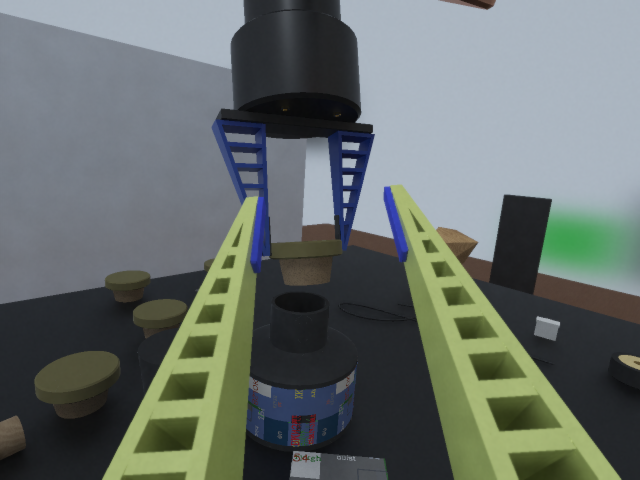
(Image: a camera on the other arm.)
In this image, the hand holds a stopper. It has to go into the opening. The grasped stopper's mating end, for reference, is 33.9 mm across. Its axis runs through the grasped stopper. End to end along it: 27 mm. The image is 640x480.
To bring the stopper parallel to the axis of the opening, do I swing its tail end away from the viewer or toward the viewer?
Toward
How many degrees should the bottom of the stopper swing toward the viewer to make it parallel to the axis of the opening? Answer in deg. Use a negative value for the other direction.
-12
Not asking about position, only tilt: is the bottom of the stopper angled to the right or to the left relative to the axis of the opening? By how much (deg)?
6° right
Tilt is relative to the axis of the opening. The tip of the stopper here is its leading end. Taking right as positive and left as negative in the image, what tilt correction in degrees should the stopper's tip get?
-6°
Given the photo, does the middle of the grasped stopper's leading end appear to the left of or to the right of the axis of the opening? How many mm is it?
3.7 mm right
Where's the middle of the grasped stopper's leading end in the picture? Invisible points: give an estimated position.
(307, 282)
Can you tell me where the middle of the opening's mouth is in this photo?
(300, 301)
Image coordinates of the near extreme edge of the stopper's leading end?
(306, 285)
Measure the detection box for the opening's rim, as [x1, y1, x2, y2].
[274, 292, 326, 312]
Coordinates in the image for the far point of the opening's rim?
(301, 292)
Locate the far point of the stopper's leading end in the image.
(307, 279)
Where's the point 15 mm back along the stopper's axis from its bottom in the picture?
(305, 259)
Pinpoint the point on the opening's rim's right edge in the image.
(326, 302)
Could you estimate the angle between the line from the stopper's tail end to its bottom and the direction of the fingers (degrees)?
0
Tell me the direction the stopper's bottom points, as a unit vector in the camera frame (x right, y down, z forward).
[0.05, 1.00, 0.00]
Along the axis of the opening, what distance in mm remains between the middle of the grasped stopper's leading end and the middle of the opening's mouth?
15.1 mm
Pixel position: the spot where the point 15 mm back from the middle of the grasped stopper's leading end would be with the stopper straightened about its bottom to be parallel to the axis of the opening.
(308, 260)
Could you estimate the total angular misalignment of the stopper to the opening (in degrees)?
14
